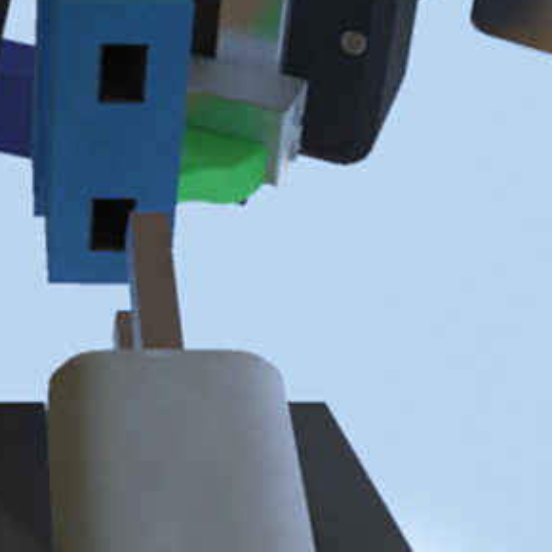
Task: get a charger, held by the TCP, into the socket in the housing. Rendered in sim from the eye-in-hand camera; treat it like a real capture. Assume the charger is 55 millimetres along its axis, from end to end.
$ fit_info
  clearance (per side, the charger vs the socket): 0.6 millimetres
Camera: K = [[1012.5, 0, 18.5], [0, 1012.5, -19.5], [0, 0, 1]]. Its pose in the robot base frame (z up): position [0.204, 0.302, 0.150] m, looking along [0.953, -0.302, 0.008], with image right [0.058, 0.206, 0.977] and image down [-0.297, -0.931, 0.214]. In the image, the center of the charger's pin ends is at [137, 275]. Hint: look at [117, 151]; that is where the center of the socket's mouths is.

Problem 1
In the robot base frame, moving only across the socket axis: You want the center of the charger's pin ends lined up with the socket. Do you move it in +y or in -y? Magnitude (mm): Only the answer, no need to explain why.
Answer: +y, 6.8 mm

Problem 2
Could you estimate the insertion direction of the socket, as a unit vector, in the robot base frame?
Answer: [1.00, 0.04, -0.07]

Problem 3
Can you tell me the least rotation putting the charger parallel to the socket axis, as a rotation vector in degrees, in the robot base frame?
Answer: [-2, -5, -24]

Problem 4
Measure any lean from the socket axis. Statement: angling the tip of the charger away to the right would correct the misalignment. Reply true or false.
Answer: false

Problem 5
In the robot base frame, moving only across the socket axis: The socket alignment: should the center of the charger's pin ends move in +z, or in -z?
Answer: -z

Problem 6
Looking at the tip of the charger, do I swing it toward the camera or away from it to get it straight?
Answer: Away

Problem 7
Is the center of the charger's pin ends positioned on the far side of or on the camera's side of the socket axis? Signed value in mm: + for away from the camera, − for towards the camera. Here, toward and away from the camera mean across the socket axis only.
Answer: 7.2

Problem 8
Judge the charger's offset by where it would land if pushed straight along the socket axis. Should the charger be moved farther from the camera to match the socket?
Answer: No

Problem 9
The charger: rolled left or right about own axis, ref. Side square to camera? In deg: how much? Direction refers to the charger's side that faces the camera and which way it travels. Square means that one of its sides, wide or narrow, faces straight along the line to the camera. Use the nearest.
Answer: right, 7 deg

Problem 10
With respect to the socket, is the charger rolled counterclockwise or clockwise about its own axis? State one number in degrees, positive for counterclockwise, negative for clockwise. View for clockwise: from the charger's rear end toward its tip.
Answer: 1

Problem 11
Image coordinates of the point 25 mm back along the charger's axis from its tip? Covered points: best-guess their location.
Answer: [158, 507]

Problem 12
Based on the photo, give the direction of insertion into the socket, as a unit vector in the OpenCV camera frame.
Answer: [-0.01, -0.35, 0.94]

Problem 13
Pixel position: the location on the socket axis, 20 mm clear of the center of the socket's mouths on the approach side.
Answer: [135, 243]

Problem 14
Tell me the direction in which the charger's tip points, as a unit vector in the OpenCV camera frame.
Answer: [0.00, -0.71, 0.71]

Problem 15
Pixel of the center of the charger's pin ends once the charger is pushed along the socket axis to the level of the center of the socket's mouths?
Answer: [123, 200]

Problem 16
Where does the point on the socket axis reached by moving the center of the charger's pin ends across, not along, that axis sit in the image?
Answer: [130, 222]

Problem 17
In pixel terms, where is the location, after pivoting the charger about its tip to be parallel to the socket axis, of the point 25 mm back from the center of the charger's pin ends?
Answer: [168, 442]
